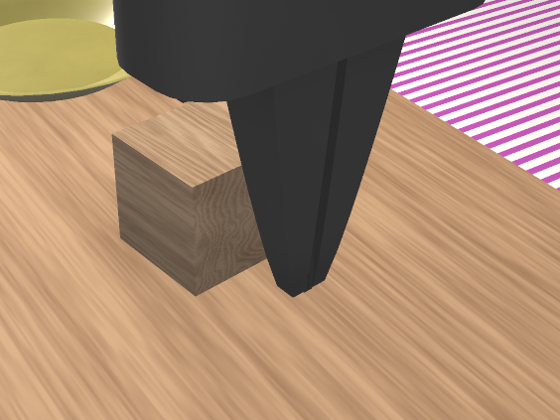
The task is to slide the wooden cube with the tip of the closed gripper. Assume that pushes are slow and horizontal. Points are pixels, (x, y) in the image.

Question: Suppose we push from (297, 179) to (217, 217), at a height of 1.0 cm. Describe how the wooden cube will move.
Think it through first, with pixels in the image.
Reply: In the image, it goes mostly left.
The center of mass is at (203, 191). Projected to the push's height, it's at (204, 224).
The push's line passes through the center of mass.
Pushing left, through the center of mass, slides it with almost no turn.
Answer: It slides along with almost no turn.
